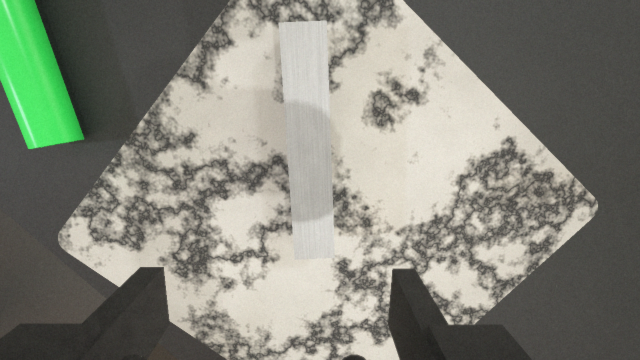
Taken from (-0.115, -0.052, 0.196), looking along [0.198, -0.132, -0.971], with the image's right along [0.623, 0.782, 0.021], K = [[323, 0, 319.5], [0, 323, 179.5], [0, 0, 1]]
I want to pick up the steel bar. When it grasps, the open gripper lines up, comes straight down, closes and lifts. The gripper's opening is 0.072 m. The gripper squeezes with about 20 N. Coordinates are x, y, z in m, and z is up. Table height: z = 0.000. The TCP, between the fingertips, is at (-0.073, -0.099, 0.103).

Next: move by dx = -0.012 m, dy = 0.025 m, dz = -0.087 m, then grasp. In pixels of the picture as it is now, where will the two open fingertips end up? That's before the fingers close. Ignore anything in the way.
(251, 166) and (378, 168)

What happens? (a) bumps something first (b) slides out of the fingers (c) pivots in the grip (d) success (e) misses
d
